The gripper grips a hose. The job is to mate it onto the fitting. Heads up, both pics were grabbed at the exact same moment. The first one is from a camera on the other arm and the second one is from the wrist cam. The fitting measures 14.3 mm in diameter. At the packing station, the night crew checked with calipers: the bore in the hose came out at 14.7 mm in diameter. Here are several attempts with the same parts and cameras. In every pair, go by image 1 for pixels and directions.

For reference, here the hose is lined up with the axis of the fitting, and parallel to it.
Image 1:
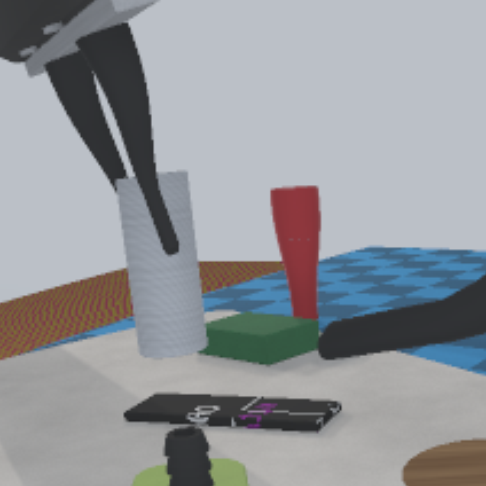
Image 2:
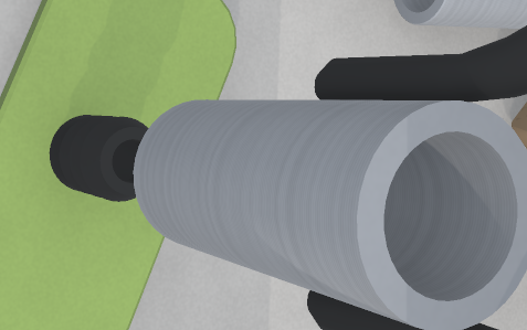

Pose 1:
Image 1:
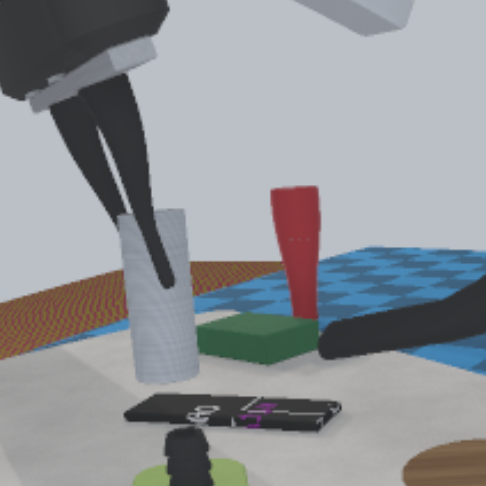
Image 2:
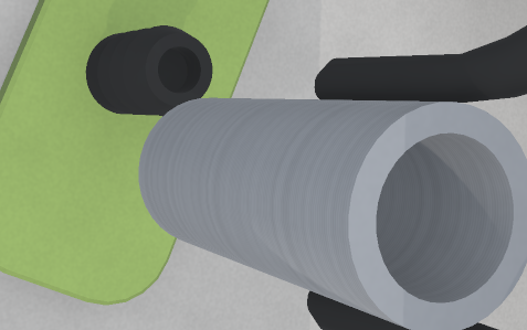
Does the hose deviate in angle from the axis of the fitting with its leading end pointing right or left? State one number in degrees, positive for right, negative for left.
-1.4
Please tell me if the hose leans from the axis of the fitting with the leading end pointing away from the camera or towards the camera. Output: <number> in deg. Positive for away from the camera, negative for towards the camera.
-0.9
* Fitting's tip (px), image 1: (184, 433)
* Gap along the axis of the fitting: 15 mm

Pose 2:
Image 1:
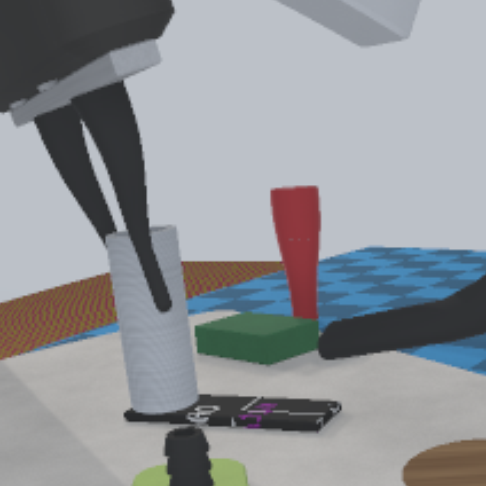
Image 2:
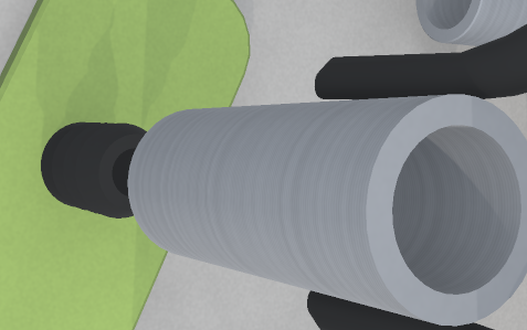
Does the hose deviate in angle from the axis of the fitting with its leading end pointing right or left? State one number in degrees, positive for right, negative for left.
0.5
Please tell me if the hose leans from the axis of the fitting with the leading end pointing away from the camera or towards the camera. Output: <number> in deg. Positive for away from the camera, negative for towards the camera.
1.4
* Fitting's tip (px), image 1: (184, 433)
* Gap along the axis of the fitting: 11 mm

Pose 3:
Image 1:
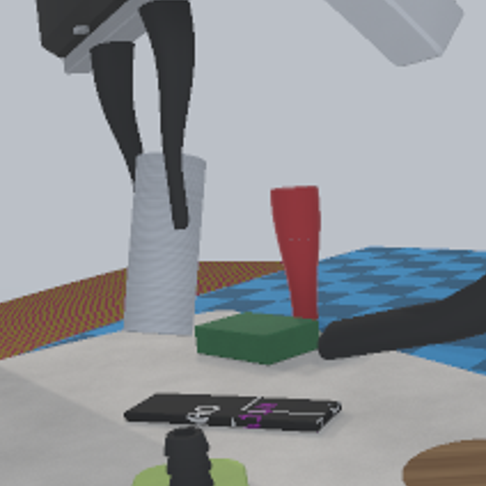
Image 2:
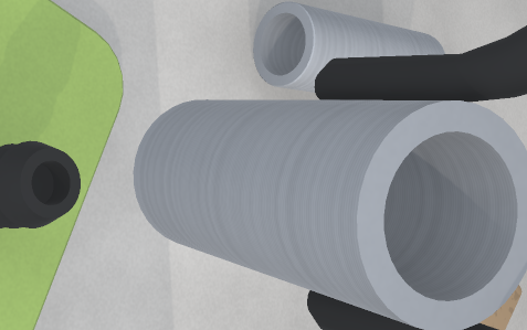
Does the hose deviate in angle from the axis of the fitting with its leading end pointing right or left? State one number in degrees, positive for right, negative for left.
-11.6
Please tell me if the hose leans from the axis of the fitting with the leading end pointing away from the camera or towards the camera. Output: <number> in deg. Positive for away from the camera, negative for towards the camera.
-12.8
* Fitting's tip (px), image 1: (184, 433)
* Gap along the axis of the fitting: 32 mm
